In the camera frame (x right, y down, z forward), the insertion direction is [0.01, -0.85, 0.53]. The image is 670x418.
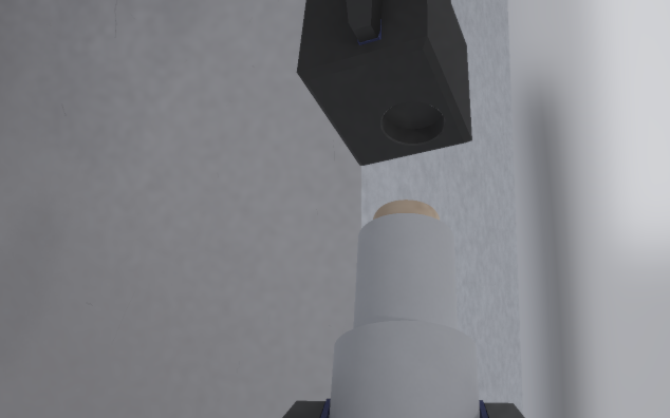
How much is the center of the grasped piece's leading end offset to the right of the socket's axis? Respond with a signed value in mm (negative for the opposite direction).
-1.5
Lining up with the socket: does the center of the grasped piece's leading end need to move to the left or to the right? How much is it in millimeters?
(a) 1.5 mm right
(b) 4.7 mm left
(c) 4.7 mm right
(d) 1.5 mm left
a
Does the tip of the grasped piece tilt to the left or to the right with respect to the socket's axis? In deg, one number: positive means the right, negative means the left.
0
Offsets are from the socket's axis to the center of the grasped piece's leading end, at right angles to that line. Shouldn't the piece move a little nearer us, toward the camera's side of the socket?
No
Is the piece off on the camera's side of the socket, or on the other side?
the camera's side
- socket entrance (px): [413, 124]
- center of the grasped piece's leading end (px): [406, 217]
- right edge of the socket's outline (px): [444, 124]
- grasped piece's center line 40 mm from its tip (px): [404, 383]
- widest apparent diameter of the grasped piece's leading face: 63 px
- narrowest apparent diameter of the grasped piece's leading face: 35 px
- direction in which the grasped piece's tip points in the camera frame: [0.01, -0.85, 0.53]
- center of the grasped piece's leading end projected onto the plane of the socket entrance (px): [407, 88]
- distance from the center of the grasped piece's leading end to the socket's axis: 14.1 mm
